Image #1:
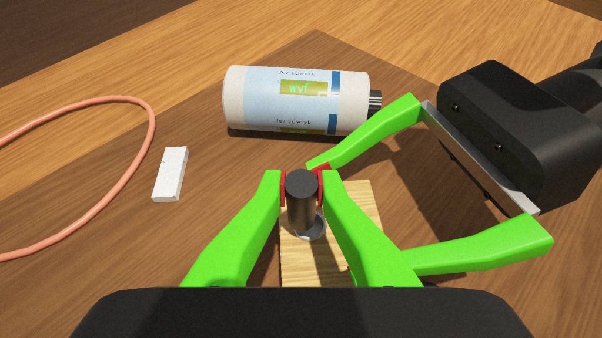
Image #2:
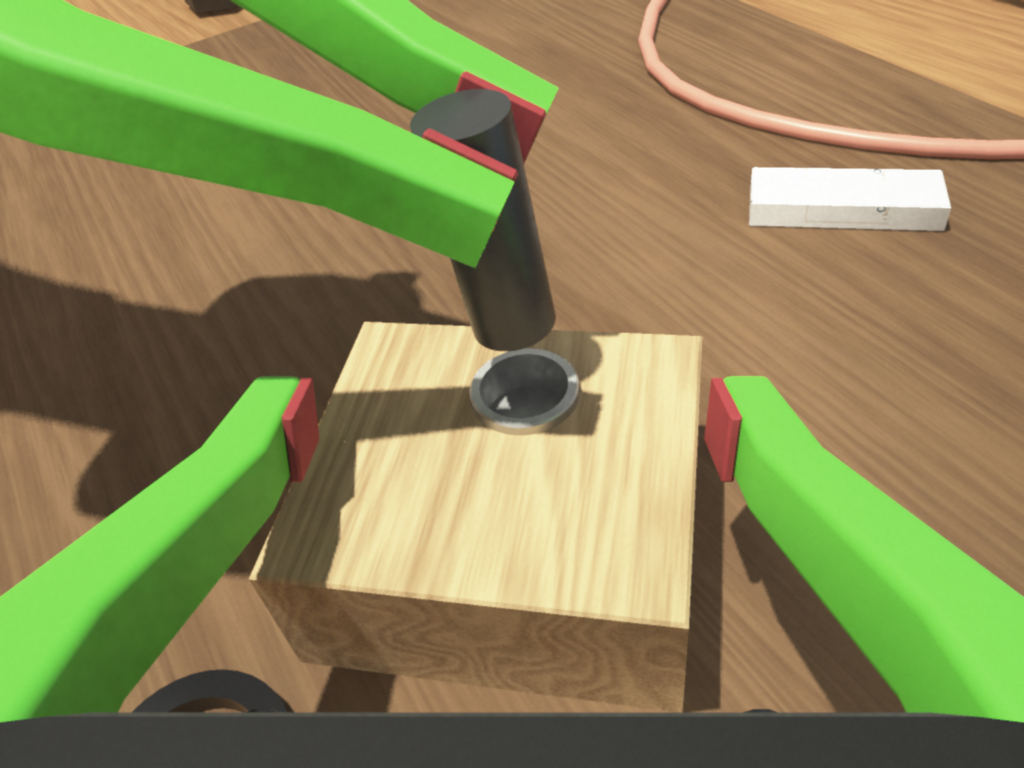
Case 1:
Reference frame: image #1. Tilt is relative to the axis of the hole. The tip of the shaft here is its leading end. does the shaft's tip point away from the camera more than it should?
yes
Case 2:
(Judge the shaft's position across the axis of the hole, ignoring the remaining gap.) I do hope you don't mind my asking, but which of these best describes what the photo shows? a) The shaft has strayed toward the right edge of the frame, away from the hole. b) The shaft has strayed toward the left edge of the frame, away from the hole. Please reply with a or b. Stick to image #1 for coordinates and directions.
b
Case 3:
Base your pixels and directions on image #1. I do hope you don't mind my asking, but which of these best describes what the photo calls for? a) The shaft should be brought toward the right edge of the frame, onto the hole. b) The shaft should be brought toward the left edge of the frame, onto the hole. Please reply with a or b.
a
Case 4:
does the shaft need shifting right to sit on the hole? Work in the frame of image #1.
yes
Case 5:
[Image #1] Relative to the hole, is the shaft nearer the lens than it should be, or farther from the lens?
Nearer
